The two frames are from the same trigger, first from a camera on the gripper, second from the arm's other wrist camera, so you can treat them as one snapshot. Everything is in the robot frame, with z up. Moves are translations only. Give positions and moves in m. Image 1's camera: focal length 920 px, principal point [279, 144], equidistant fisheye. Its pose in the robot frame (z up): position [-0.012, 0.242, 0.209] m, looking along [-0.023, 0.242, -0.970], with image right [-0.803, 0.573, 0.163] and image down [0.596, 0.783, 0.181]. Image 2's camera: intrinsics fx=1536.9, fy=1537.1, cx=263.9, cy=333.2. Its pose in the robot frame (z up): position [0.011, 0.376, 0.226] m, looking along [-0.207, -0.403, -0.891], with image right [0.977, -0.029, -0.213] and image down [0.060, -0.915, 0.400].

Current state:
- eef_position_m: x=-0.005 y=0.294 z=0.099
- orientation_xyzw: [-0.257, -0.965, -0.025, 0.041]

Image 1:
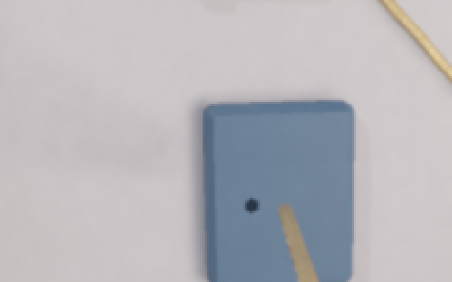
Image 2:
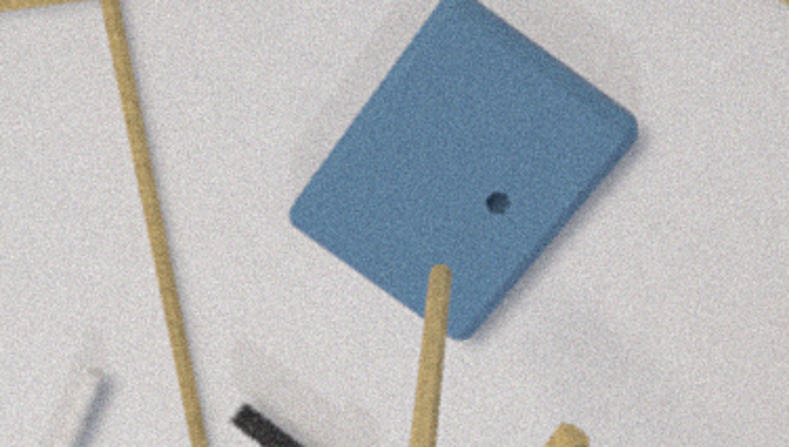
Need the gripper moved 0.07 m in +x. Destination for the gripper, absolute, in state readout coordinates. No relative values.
x=0.065 y=0.294 z=0.099

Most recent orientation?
[-0.257, -0.965, -0.025, 0.041]

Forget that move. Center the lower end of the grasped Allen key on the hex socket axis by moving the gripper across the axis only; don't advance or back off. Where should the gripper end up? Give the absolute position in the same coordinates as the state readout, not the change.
x=0.001 y=0.296 z=0.099
